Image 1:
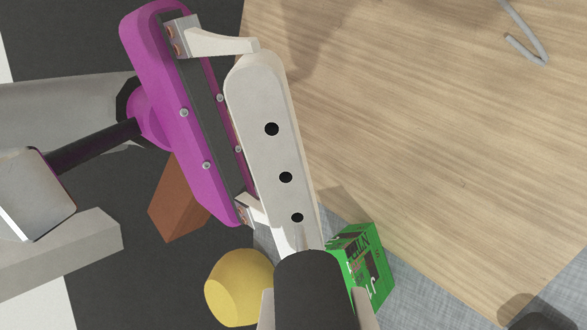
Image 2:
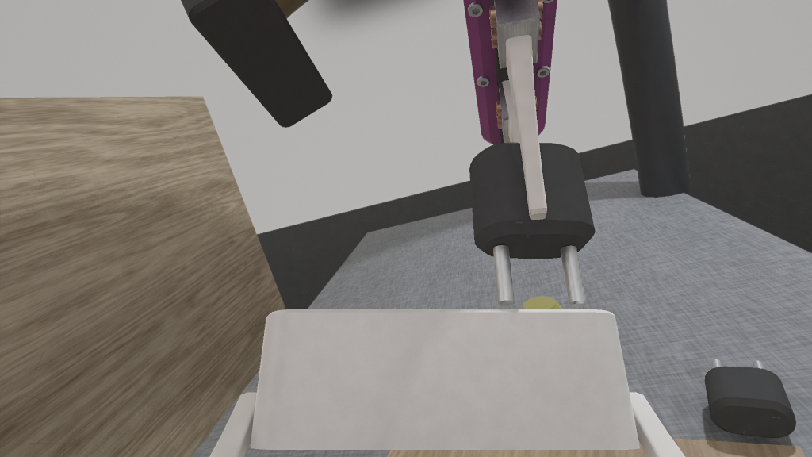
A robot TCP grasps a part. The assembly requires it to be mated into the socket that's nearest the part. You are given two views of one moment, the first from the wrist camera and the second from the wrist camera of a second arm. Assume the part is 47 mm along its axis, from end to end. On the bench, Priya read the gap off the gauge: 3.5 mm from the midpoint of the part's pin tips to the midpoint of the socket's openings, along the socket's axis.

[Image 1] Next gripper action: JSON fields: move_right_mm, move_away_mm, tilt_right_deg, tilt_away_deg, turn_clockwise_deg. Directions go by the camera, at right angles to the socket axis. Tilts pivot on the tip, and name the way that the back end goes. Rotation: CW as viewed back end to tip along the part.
{"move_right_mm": -0.2, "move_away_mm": -2.3, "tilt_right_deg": -4, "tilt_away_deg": 0, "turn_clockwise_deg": 0}

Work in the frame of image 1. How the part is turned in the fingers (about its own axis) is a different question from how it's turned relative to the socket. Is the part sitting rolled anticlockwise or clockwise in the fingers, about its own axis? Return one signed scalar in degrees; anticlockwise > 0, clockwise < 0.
13.6
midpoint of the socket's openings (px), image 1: (302, 236)
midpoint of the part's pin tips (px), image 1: (304, 246)
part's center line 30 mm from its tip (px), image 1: (315, 314)
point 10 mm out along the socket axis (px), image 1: (304, 254)
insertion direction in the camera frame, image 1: [-0.02, -0.47, 0.88]
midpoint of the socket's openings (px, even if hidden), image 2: (535, 318)
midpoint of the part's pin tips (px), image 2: (542, 304)
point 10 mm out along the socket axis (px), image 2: (530, 281)
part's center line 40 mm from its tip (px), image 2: (524, 177)
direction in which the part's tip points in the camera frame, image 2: [-0.01, 0.89, -0.45]
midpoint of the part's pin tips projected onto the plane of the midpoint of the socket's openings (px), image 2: (544, 318)
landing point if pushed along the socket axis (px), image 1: (303, 240)

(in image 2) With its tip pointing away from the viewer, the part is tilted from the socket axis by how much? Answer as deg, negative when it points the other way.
-4.0

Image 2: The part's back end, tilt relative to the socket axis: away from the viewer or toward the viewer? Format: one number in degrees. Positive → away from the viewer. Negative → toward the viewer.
4.0

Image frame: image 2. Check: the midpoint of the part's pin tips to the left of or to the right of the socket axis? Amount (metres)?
right, 0.002 m

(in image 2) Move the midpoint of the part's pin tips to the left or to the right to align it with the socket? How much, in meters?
left, 0.002 m
